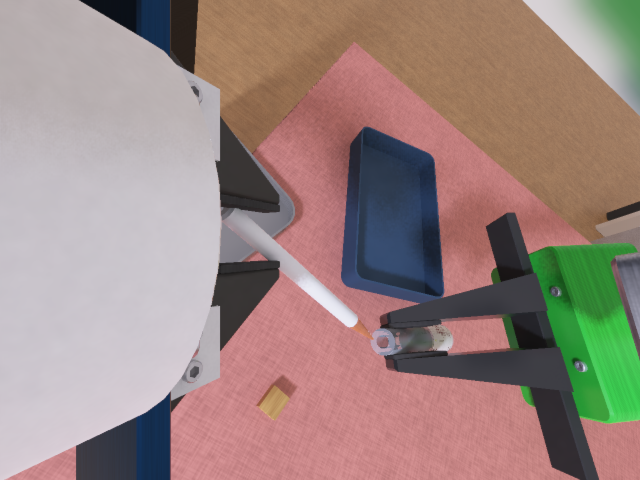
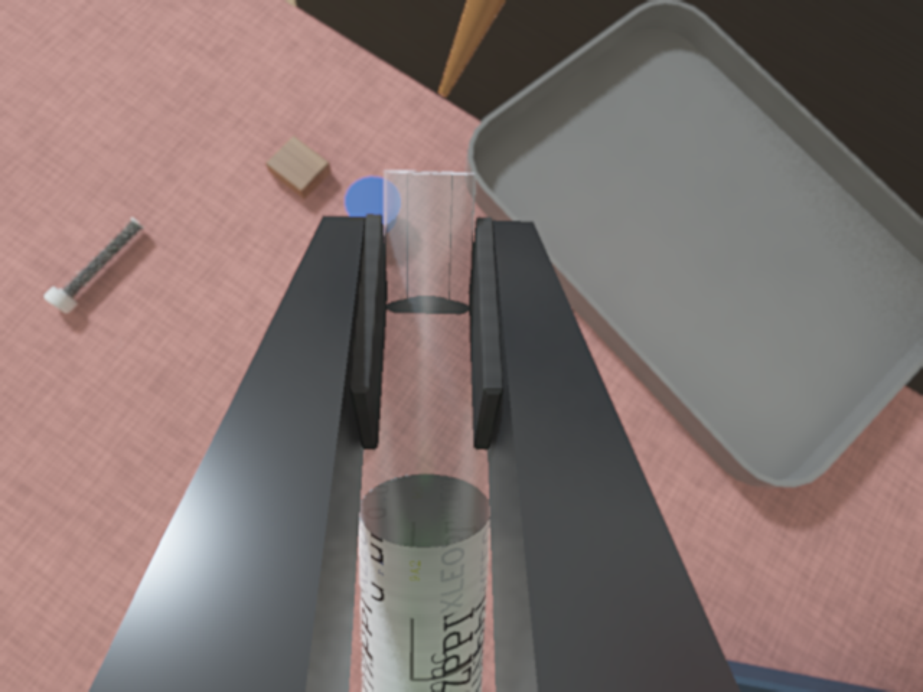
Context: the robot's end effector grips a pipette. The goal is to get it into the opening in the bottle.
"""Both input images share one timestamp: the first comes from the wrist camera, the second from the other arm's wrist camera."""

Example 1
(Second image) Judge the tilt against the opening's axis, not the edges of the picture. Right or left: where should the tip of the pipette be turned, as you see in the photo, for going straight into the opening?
right
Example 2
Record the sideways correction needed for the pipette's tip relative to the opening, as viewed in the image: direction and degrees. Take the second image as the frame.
Right, 25°
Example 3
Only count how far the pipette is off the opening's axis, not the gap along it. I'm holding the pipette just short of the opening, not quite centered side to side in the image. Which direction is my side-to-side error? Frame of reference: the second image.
Rightward.
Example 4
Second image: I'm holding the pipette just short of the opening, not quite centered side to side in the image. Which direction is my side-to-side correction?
Leftward.
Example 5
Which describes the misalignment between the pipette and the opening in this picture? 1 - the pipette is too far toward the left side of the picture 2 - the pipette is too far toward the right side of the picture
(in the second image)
2
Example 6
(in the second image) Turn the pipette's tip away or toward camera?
away
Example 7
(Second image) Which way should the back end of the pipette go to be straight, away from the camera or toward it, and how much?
Toward the camera, 3 degrees.
